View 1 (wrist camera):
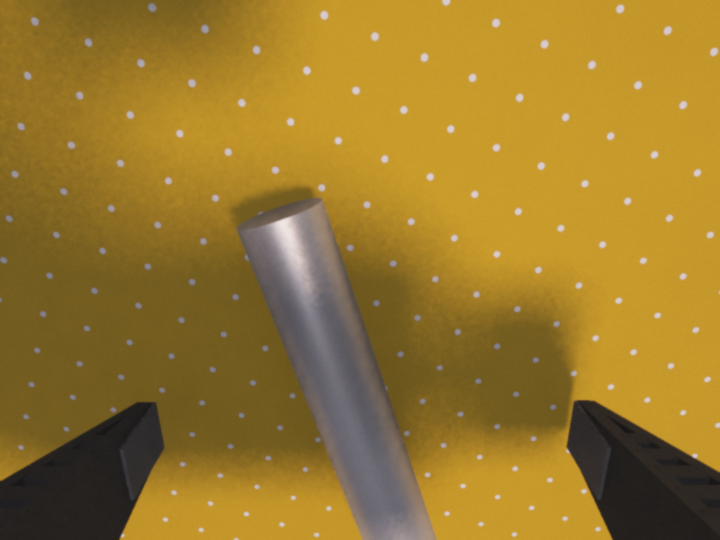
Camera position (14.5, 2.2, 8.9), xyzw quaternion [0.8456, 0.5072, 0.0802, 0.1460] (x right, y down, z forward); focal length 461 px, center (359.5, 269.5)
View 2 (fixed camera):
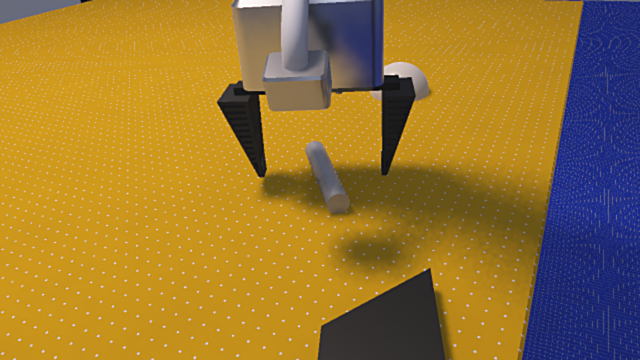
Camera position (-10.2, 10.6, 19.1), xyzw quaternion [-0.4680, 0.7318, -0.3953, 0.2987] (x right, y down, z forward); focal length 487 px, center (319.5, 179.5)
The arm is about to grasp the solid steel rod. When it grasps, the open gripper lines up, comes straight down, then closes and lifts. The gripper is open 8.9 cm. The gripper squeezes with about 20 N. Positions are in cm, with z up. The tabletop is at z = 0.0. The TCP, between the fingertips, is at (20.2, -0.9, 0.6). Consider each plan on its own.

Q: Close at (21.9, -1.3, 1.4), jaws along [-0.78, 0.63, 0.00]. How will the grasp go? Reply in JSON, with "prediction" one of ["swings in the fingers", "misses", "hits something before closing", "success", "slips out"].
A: {"prediction": "slips out"}

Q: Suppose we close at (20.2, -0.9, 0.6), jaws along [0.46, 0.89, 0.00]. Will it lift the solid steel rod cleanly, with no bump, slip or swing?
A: Yes

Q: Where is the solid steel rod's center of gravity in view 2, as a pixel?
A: (325, 174)

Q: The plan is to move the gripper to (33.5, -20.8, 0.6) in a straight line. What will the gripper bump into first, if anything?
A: The dome

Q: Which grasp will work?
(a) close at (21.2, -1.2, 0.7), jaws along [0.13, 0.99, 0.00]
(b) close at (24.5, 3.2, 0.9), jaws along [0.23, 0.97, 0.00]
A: (a)

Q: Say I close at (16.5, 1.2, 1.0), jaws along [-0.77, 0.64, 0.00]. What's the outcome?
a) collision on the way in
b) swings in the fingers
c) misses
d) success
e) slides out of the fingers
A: a

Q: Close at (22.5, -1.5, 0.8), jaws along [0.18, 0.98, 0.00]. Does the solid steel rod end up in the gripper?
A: Yes.

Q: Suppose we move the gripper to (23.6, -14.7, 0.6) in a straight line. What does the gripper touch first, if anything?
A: The solid steel rod
